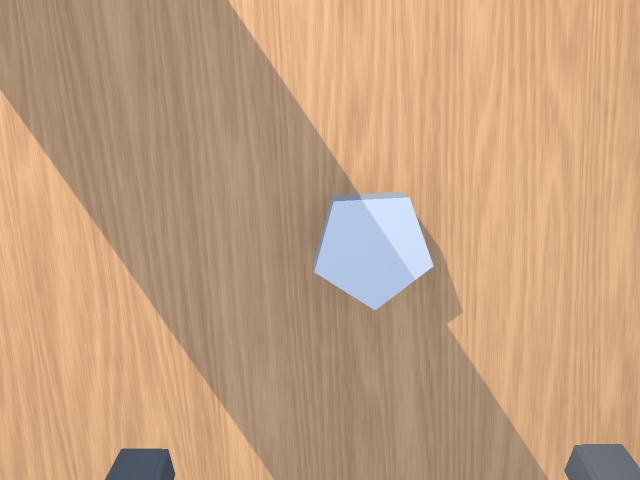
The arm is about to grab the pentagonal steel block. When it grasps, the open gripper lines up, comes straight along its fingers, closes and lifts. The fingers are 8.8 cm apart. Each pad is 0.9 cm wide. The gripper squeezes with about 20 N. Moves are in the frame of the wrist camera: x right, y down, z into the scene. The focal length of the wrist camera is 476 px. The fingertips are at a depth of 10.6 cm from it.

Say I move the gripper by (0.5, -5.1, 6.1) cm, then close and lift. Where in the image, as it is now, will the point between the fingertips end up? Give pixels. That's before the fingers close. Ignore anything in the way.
(366, 234)

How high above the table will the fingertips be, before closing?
0.9 cm

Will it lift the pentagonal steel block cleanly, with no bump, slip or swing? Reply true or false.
true

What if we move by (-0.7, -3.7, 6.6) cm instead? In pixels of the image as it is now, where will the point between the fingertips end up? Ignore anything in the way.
(331, 273)

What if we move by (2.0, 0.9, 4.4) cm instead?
(420, 423)

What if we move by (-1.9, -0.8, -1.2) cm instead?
(281, 444)

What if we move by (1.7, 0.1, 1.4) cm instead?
(432, 435)
